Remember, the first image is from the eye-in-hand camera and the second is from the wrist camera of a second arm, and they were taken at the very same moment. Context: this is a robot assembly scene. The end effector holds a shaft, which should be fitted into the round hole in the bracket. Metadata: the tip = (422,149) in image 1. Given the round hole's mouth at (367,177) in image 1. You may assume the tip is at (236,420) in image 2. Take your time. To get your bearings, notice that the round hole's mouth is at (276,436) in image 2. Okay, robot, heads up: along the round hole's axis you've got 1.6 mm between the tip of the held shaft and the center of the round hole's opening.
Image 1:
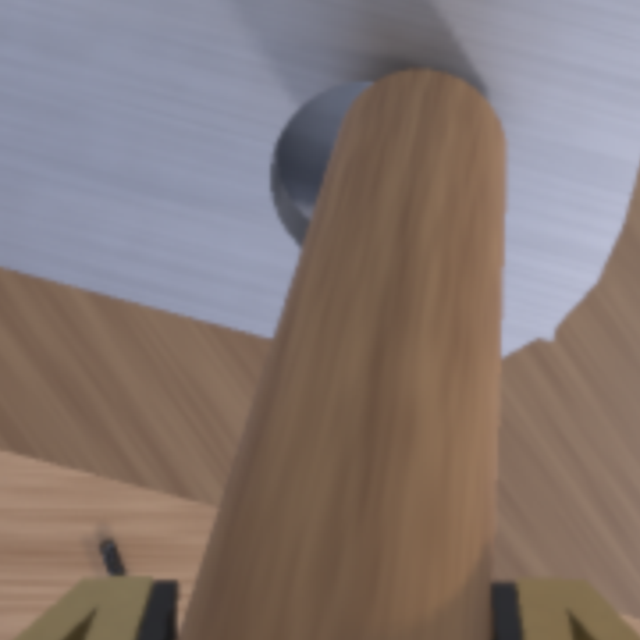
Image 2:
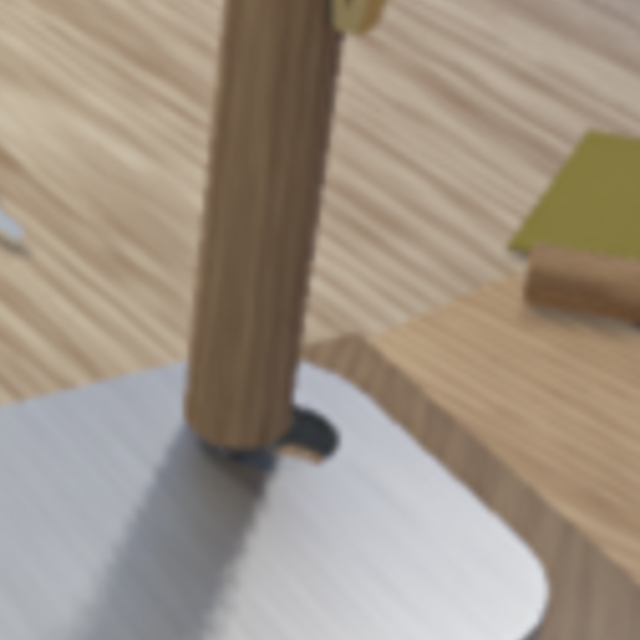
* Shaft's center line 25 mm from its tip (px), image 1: (402,267)
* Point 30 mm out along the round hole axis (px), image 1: (358,325)
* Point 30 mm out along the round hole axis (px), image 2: (287,254)
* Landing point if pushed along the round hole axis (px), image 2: (235,429)
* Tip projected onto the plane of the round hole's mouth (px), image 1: (422,143)
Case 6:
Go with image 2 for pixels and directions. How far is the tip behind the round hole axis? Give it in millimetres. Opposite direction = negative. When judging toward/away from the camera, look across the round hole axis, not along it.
1
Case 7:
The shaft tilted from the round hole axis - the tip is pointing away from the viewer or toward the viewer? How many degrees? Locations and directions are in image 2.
2 degrees away
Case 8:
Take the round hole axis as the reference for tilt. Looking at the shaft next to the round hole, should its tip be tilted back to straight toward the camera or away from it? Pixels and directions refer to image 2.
Its tip should be tilted back toward the camera.
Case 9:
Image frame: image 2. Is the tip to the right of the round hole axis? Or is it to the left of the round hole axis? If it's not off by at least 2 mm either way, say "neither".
Left
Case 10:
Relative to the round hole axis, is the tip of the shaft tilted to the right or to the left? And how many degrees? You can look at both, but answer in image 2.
4 degrees left
